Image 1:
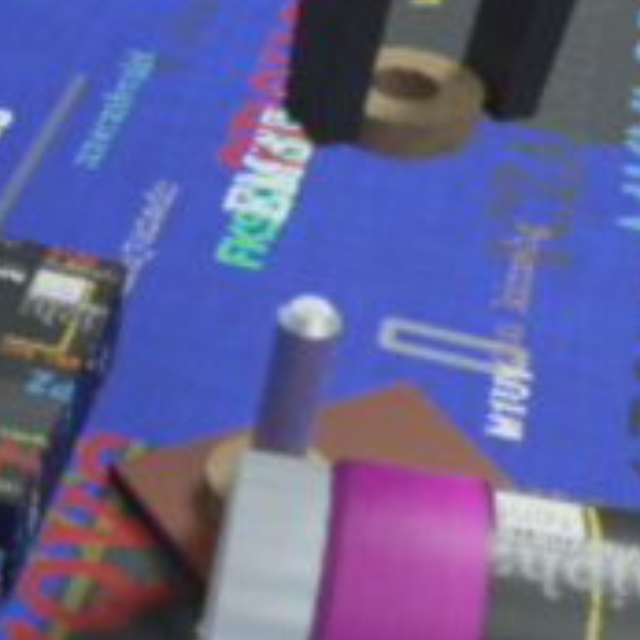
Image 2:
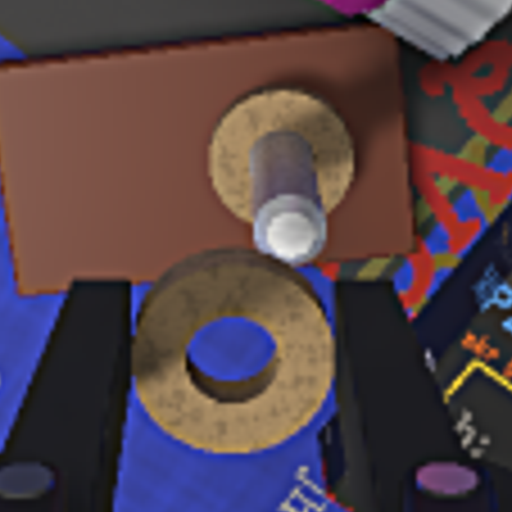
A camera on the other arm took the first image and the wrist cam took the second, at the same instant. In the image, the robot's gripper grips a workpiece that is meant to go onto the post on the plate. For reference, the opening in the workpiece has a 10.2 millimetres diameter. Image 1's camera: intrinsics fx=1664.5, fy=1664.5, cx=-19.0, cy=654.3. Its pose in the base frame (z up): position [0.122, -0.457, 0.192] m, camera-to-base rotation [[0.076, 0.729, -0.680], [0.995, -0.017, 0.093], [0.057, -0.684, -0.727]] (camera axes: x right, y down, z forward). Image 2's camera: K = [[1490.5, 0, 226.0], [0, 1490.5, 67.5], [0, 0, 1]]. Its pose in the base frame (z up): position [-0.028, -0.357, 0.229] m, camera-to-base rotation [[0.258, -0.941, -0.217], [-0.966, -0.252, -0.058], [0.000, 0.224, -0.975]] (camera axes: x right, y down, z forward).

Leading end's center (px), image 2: [231, 338]
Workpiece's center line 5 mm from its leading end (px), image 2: [232, 357]
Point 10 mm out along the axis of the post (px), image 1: [325, 253]
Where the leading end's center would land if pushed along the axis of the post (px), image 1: [351, 295]
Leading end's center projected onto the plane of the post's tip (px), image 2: [230, 247]
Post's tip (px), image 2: [290, 235]
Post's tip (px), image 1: [312, 309]
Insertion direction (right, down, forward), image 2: [0.00, -0.22, 0.97]

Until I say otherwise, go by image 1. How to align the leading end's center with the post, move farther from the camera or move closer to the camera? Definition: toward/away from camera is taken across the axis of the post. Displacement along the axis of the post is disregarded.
Closer

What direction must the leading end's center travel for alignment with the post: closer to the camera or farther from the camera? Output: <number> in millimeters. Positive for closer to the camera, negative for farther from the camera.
6.0
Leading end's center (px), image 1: [396, 121]
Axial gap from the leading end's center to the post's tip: 29.6 mm
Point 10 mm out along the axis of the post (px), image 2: [294, 262]

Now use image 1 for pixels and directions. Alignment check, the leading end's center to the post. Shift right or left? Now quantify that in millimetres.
5.4 mm left

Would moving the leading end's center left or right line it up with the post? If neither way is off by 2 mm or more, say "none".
Left
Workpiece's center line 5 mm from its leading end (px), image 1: [403, 89]

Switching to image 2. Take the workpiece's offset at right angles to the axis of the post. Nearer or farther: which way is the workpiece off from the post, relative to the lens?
Farther

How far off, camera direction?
1.2 mm too far from the camera.

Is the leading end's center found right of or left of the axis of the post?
Left

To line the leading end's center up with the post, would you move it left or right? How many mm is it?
8.0 mm right
